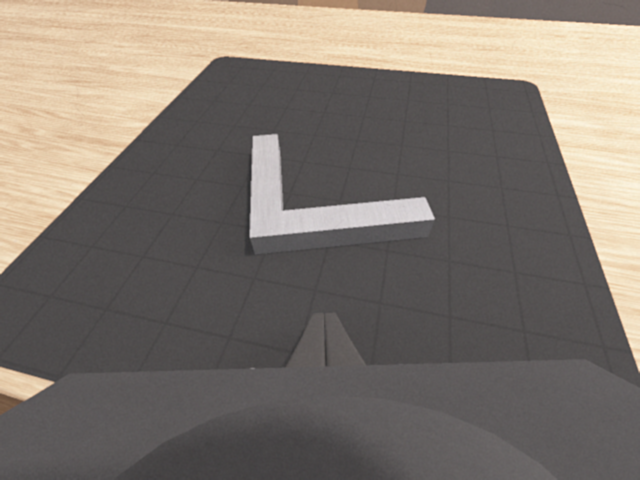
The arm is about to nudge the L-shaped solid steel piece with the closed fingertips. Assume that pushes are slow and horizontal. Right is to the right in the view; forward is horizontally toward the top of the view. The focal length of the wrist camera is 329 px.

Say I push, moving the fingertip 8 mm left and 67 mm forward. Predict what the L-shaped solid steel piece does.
It slides along with almost no turn.

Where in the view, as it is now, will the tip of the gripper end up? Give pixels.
[309, 218]

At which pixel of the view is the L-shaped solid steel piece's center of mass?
[306, 203]

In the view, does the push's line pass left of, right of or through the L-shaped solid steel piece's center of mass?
Through it
